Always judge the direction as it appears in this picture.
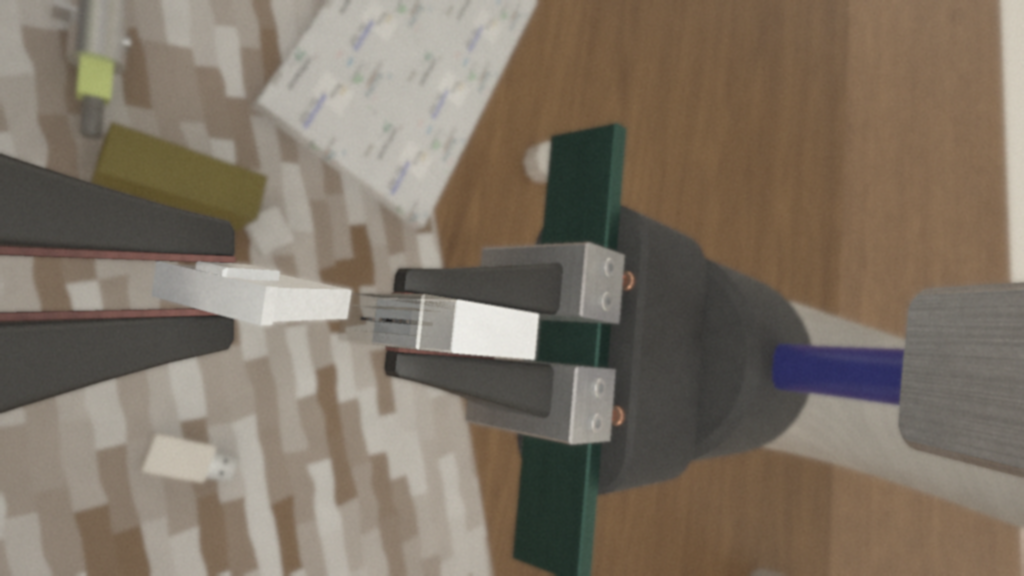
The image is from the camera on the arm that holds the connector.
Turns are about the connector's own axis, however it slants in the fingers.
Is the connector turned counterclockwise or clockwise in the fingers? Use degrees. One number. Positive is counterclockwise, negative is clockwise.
-10

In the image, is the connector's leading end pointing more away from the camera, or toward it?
away
